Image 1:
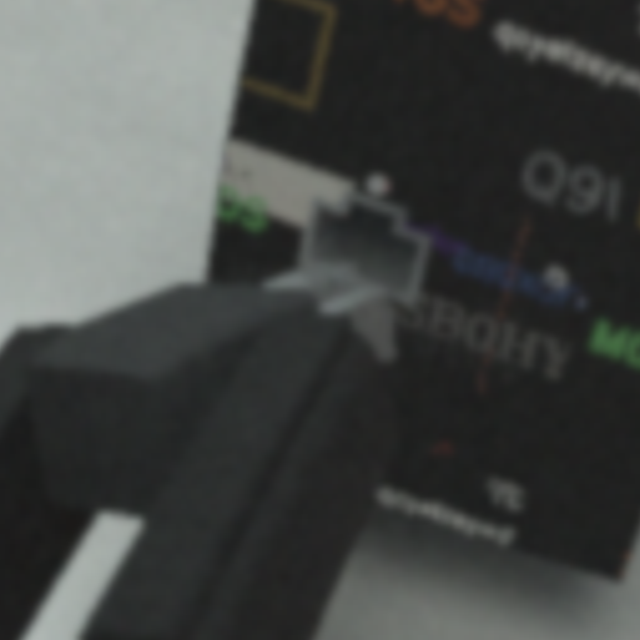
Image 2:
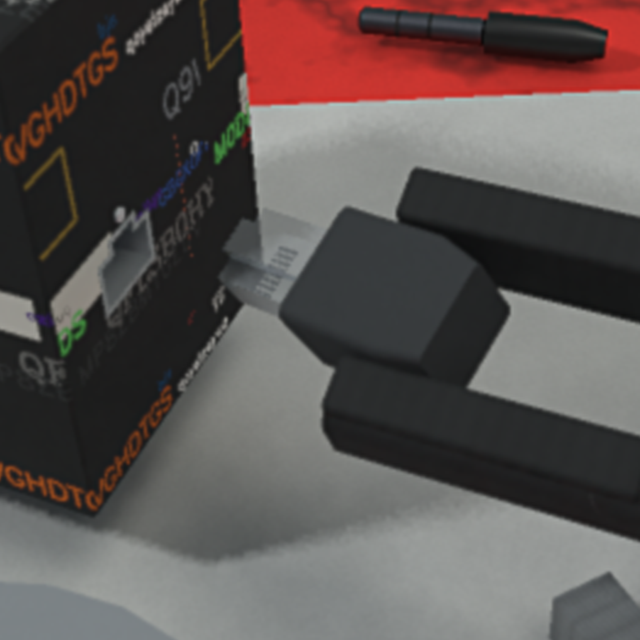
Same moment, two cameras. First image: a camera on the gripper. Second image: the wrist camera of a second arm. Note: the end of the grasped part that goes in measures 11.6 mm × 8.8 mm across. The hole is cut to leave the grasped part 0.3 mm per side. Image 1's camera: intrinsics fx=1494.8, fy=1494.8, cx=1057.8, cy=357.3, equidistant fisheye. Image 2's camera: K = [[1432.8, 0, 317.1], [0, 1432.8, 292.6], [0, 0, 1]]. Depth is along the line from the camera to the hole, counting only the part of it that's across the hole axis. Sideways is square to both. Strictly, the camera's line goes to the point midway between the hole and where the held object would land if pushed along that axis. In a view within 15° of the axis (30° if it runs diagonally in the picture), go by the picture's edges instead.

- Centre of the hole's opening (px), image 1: (363, 250)
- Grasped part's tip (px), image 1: (344, 318)
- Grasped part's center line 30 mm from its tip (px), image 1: (148, 415)
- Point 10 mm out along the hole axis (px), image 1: (332, 298)
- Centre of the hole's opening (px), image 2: (127, 263)
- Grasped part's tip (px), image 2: (251, 254)
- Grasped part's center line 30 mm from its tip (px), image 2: (423, 318)
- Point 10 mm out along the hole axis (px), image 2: (190, 279)
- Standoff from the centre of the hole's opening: 18.0 mm
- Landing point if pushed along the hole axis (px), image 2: (135, 225)
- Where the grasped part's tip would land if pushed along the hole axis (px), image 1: (399, 229)
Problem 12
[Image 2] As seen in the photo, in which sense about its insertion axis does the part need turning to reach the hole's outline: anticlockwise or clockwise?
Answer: clockwise
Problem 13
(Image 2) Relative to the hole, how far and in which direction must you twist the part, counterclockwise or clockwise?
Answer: Twist it 24° clockwise.
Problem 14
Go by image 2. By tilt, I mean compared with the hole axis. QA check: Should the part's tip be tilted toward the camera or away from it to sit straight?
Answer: The tip should be tilted 20° toward the camera.
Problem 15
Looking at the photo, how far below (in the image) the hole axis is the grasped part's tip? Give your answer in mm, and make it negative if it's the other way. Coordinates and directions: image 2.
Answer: -5.4
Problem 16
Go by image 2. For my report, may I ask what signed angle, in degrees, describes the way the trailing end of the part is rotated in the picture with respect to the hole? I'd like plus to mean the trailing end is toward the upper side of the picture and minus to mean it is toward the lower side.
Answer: -5°
